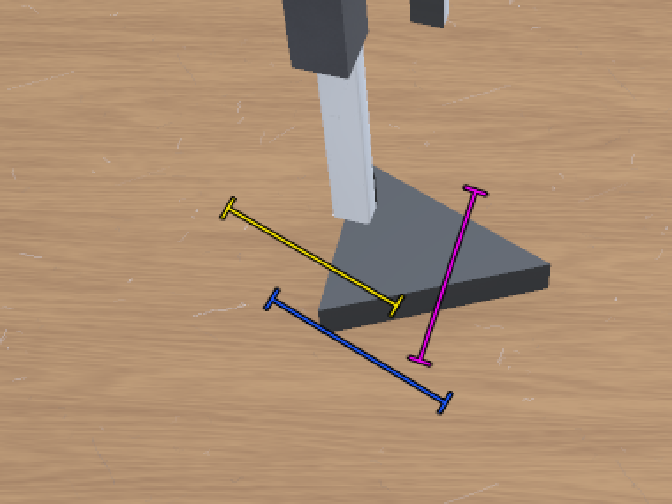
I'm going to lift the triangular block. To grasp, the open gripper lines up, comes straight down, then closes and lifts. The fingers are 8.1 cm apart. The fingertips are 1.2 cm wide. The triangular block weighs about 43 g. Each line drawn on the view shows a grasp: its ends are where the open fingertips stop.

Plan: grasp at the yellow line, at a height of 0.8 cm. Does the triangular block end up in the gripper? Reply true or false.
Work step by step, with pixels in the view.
Open fingertips: (227, 208) and (396, 305)
Way in: a finger hits the triangular block at (397, 295).
Answer: false
